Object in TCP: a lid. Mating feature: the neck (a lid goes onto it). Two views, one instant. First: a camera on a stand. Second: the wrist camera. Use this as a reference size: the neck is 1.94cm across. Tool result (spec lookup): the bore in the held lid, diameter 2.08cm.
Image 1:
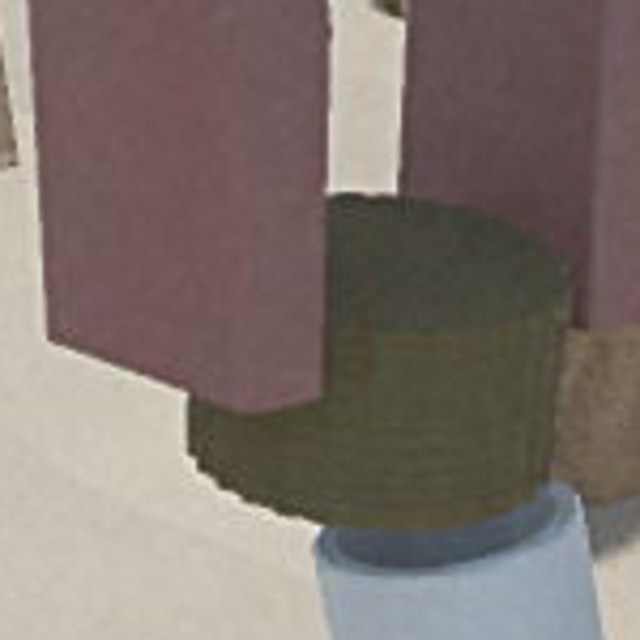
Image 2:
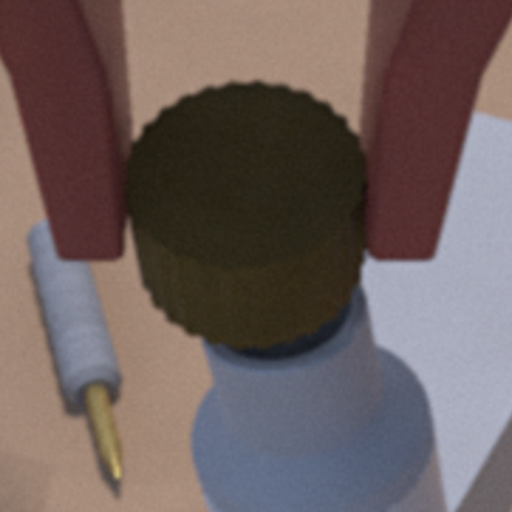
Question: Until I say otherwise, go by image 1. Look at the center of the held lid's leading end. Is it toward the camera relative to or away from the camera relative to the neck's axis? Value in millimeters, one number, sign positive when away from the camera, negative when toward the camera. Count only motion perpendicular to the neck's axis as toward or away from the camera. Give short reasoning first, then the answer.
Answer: Image 1: leading end at (369, 451), neck at (446, 522)
Image 2: leading end at (251, 253), neck at (281, 310)
Let g be the gap along the axis, d the offset away from image 1's camera, and s the offset to the right in image 1
s ≈ -4.4 mm
In image 1 it looks 5.8 mm out along the axis: 0.93 g + 0.37 d = 5.8
In image 2 it looks -1.7 mm across the axis (right is positive): 0.77 d + 0.64 s = -1.7
Solving: g = 5.7 mm, d = 1.4 mm
Final answer: 1.4
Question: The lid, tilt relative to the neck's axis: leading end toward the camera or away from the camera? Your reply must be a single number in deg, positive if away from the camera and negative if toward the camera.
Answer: 5
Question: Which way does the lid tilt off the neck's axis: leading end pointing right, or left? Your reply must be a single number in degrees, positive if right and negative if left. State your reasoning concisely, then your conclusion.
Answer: Leading end at (369, 451)
10 mm back along its center line: (379, 318)
If it were straight, that would be at (343, 316)
The difference has a component of 35.0 px right
At about 14.59 px/mm, that's 35.0 / 14.59 = 2.4 mm
Its rear end leans asin(2.4 / 10) = 14° that way, so its leading end points left
Final answer: -14
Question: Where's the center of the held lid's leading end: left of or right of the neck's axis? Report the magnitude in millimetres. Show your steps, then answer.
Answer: Leading end at (369, 451), neck at (446, 522)
Gap along the axis ≈ 5.7 mm
Pushed straight on, it lands at (384, 526)
Its miss has a component of 61.7 px left
Scale that way ≈ 14.18 px/mm
Offset = 61.7 / 14.18 = 4.4 mm
Final answer: left, 4.4 mm
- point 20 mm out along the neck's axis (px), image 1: (396, 251)
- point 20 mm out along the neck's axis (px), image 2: (247, 170)
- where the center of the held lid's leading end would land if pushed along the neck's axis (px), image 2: (261, 290)
